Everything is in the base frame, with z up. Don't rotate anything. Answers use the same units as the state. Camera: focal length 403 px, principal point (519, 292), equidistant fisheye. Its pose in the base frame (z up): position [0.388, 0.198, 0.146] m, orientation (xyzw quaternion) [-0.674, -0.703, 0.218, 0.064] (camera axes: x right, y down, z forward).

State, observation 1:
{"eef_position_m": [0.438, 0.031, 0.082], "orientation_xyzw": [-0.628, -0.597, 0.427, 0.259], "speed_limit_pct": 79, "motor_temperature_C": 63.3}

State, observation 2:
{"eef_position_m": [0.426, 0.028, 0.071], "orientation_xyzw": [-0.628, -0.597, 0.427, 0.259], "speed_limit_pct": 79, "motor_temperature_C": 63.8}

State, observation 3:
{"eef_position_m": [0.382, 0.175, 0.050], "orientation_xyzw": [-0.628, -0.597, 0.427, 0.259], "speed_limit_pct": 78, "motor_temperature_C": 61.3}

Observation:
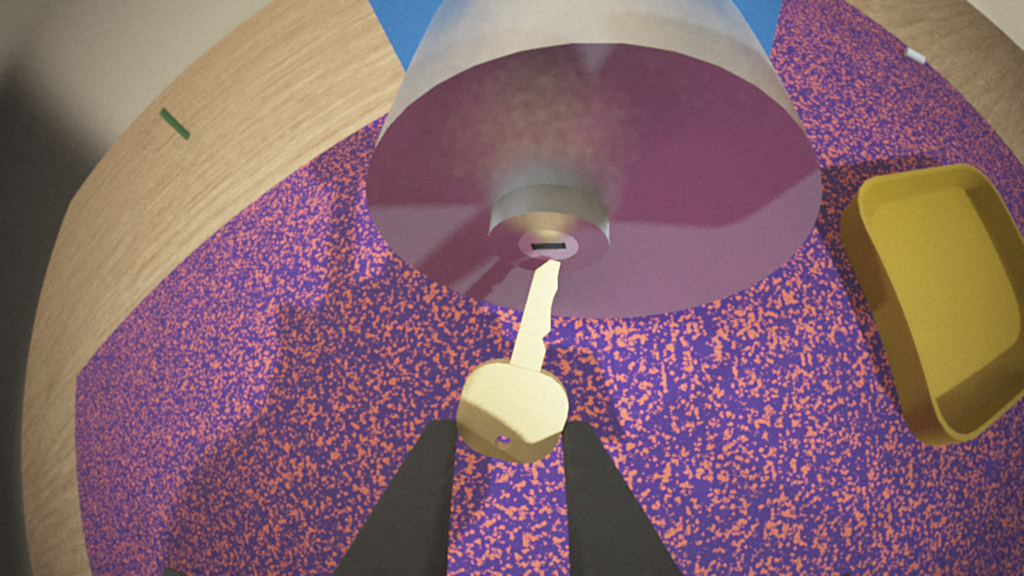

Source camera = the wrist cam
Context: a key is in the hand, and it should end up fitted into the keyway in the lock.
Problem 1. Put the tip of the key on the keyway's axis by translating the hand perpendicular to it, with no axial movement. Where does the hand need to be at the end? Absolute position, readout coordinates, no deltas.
[0.382, 0.174, 0.052]
